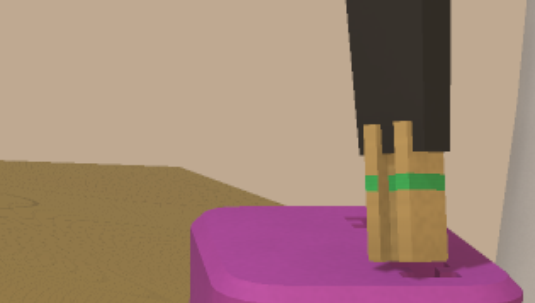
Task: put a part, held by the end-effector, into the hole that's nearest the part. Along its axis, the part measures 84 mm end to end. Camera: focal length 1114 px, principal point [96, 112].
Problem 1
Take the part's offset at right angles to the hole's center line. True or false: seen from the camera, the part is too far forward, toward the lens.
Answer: True
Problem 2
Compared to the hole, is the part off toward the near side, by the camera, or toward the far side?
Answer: Toward the near side, 1.1 mm.
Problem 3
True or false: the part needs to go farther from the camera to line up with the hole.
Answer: True
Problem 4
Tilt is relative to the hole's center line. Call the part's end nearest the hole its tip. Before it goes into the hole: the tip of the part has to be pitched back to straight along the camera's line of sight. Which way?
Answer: Away from the lens
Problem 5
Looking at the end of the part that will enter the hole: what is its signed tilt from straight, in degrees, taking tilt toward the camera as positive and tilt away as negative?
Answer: 13°
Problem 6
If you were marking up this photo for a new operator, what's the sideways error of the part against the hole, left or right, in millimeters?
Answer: Left, 1.6 mm
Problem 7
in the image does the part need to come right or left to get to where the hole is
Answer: right
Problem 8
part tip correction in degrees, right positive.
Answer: -4
